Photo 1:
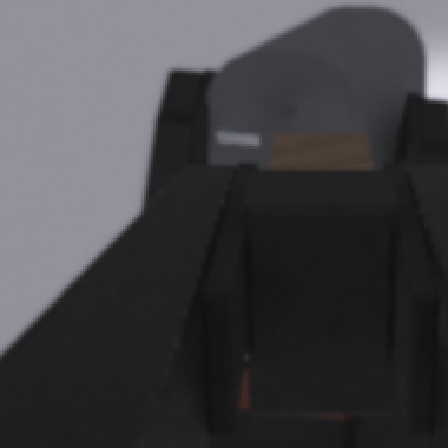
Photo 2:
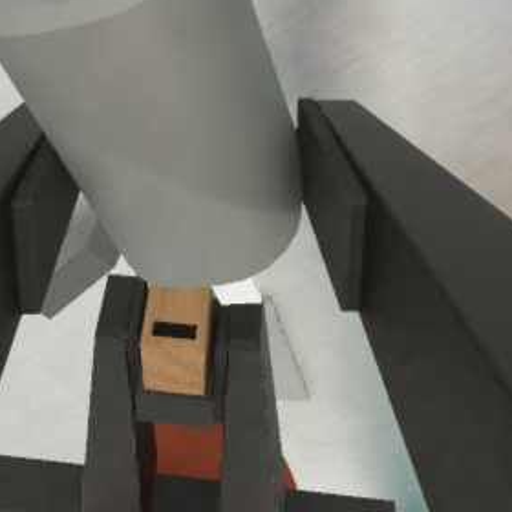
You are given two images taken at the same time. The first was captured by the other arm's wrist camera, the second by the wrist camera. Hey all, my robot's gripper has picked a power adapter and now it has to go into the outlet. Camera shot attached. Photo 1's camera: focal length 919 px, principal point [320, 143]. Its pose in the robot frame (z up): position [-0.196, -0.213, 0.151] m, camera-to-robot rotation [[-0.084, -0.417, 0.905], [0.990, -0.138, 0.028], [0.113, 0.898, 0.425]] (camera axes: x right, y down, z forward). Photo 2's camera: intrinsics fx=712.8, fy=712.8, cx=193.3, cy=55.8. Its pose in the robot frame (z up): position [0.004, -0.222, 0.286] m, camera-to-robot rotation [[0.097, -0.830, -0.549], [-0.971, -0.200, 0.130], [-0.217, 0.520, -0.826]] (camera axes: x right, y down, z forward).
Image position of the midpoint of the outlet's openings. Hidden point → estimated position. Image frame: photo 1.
[320, 208]

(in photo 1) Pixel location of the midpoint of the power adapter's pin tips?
[239, 184]

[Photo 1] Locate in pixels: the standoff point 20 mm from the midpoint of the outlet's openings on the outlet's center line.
[320, 157]

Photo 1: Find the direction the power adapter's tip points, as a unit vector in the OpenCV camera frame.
[-0.32, 0.29, -0.90]

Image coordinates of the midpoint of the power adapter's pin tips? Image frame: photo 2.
[246, 264]

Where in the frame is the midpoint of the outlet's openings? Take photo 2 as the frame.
[179, 296]

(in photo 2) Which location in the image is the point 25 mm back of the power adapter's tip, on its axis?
[196, 158]

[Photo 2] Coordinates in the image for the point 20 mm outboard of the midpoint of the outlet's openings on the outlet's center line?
[177, 227]

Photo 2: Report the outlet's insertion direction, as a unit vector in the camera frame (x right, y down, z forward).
[0.00, 0.76, 0.65]

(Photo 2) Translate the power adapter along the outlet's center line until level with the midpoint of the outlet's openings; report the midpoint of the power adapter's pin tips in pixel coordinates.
[241, 315]

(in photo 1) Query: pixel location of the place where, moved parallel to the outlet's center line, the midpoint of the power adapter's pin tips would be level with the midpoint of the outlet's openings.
[228, 227]

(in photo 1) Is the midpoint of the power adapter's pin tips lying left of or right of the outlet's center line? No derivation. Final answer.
Left

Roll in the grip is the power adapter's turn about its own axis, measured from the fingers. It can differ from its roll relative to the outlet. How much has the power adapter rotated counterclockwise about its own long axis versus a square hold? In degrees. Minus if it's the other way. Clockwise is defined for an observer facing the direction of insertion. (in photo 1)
-9

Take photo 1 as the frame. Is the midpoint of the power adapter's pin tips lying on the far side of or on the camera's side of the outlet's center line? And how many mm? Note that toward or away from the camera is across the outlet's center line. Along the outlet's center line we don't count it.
4 mm to the far side

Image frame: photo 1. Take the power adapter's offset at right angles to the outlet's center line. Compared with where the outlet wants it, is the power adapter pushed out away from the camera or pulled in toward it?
Pushed out

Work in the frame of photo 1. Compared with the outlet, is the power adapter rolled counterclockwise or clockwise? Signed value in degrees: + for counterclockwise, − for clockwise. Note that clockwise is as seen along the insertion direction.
-2

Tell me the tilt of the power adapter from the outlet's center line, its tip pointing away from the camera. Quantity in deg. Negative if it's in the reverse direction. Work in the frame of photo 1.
3

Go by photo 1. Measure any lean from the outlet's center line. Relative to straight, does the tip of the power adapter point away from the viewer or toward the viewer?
away

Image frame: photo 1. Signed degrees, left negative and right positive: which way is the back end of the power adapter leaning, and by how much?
+18°

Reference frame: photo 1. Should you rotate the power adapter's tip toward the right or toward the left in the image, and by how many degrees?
Toward the right, 18°
